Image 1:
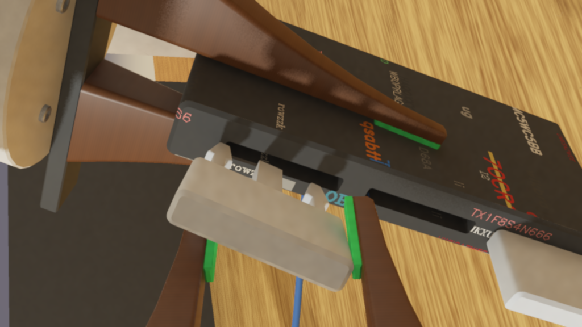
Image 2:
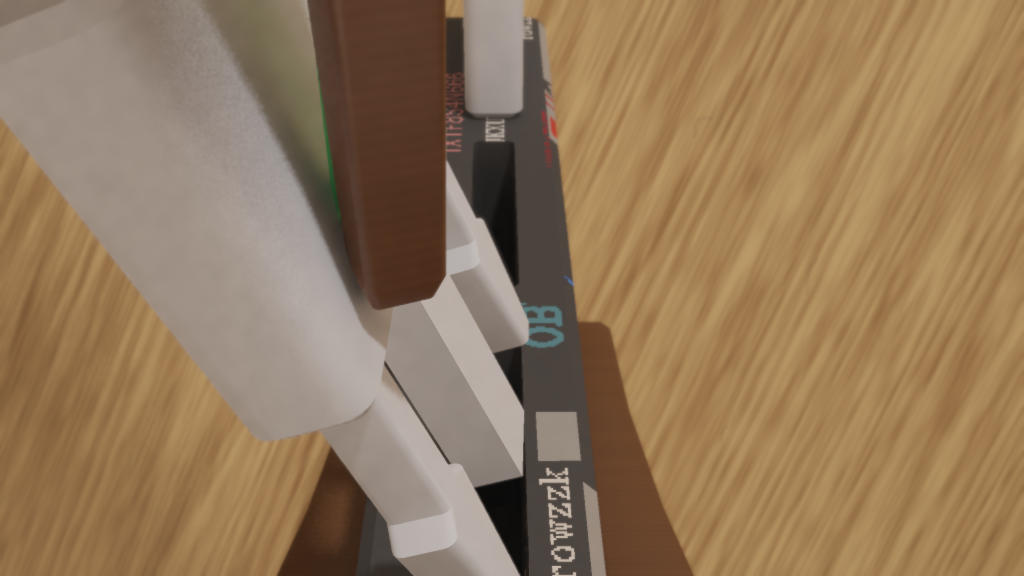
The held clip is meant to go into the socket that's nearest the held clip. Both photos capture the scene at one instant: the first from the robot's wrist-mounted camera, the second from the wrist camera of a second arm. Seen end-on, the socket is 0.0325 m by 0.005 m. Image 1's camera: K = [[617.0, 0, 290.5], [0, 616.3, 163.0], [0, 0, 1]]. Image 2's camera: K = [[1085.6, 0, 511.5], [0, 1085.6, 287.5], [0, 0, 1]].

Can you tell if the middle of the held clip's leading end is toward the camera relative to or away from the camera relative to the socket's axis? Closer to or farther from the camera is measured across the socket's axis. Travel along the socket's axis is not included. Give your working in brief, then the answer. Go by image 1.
Image 1: leading end at x=267, y=171, socket at x=283, y=167
Image 2: leading end at x=498, y=453, socket at x=493, y=451
Let g be the gap along the axis, d the offset away from image 1's camera, and s the offset to the right in image 1
s ≈ -4.0 mm
In image 1 it looks 1.5 mm out along the axis: 0.62 g + 0.78 d + 0.02 s = 1.5
In image 2 it looks 0.4 mm across the axis (right is positive): 0.96 d - 0.27 s = 0.4
Solving: g = 3.4 mm, d = -0.7 mm
Answer: toward
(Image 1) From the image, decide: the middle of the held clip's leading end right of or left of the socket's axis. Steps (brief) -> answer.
Leading end at x=267, y=171, socket at x=283, y=167
Gap along the axis ≈ 3.5 mm
Pushed straight in, it lands at x=268, y=163
Its miss has a component of 15.4 px left
Scale that way ≈ 3.85 px/mm
Offset = 15.4 / 3.85 = 4.0 mm
Answer: left
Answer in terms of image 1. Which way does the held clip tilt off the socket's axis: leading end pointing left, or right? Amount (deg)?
left, 1°
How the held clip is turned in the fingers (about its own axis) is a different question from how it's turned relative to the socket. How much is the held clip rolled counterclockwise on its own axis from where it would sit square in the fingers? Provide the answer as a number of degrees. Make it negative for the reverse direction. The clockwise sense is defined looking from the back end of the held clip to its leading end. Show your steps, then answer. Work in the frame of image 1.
Across its leading end, its midline runs from x=215, y=149 to x=318, y=194
Square in the fingers, that would run from x=211, y=173 to x=323, y=170
So it's rolled about 26° clockwise
Answer: -26
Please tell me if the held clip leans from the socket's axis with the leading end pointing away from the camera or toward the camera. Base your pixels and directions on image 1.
away
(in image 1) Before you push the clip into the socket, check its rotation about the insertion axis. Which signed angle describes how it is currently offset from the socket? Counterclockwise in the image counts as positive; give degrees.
-4°
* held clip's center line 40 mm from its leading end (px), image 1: x=262, y=231
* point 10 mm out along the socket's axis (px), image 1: x=281, y=192
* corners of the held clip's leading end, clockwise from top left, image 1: x=219, y=141, x=321, y=187, x=314, y=201, x=212, y=156
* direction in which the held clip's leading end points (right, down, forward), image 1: [-0.01, -0.27, 0.96]
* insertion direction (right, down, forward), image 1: [0.04, -0.62, 0.79]
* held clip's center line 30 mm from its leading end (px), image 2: x=306, y=127
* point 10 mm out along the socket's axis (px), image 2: x=492, y=349
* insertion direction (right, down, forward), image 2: [0.00, 0.83, 0.55]
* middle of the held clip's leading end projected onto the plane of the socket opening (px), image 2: x=498, y=487
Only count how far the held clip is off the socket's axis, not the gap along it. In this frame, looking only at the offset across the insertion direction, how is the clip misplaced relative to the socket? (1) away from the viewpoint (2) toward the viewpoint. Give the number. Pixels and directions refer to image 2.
2
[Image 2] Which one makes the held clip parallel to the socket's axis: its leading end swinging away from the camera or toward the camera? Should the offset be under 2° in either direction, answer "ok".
toward
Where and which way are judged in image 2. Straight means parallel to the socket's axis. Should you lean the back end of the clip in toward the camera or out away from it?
away
